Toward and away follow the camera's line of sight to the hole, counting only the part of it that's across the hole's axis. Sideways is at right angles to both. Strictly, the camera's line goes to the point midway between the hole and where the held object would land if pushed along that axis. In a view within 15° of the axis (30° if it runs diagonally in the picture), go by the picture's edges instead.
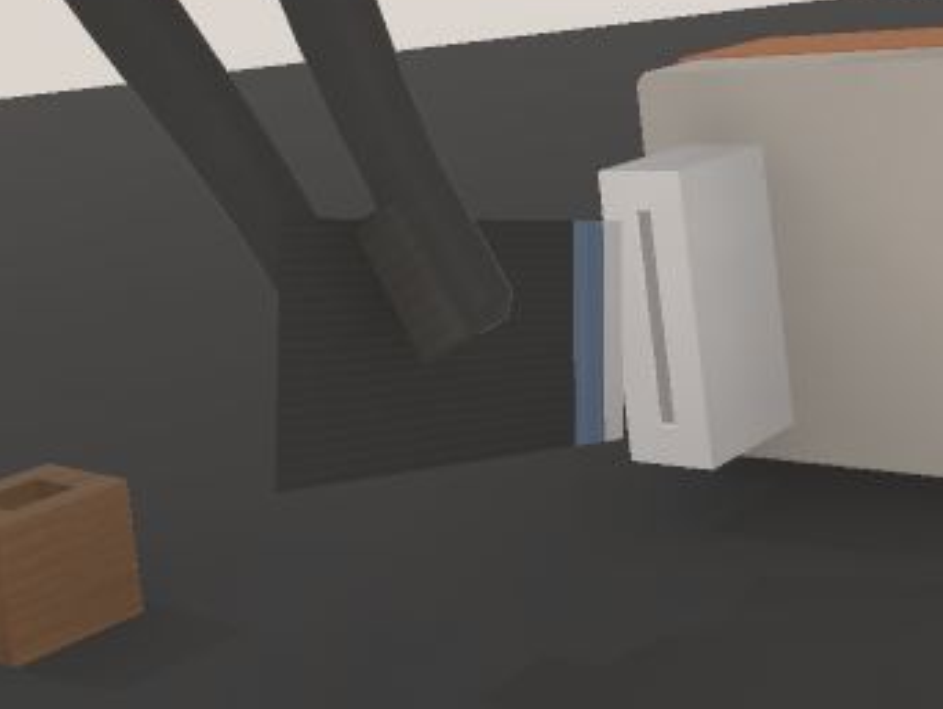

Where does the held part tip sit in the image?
[619, 328]

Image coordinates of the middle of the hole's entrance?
[654, 318]

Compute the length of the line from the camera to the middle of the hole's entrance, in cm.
23.8 cm

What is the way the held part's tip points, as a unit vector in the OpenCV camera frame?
[0.60, 0.11, 0.79]

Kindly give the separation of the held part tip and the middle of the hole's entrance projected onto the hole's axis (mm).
9 mm

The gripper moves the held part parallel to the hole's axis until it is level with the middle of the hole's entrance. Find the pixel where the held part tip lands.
[657, 312]

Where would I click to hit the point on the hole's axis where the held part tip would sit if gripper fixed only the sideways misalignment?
[615, 335]

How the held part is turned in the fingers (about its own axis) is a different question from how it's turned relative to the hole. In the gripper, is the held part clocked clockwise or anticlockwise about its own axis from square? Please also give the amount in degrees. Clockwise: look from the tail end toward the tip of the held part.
clockwise, 25°

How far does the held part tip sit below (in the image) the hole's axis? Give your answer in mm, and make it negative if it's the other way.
-1

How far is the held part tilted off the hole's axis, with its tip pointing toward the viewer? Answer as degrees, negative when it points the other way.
-6

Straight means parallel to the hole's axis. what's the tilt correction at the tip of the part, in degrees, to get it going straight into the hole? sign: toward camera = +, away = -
+6°
